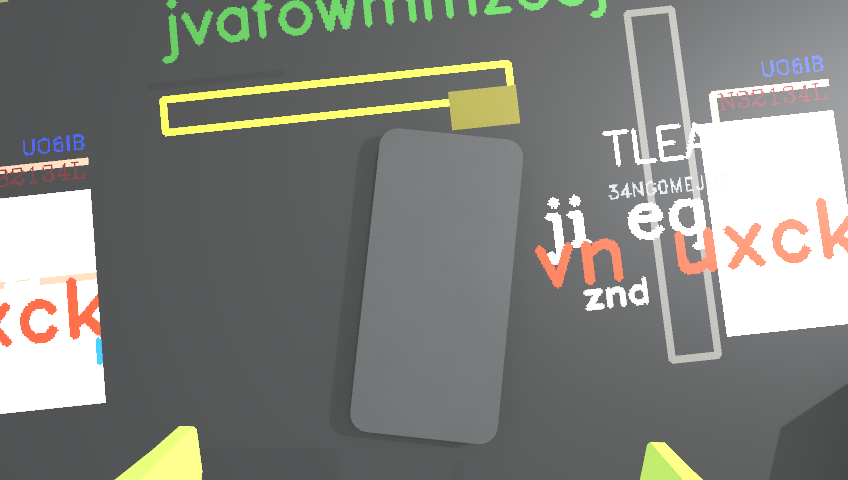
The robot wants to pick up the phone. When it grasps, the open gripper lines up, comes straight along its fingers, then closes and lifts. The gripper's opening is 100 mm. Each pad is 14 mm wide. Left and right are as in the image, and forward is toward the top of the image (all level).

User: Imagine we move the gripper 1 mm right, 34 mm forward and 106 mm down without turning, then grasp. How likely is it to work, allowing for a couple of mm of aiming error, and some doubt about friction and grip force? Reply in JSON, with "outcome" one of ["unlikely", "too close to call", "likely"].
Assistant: {"outcome": "too close to call"}
